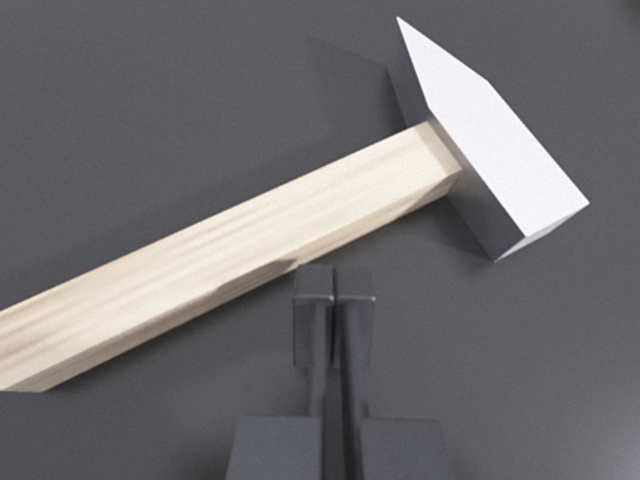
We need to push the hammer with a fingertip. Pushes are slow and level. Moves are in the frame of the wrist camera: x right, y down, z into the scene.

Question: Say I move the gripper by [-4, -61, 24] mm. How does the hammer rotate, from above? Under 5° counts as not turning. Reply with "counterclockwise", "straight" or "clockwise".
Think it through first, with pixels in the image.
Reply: The push goes from [332, 299] to [320, 121].
In the image, it goes mostly up.
The center of mass is at [451, 157].
The push's line passes left of the center of mass.
Pushing up, left of the center of mass, turns it clockwise.
Answer: clockwise

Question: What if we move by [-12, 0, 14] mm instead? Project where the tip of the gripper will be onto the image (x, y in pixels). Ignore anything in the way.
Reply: [294, 293]
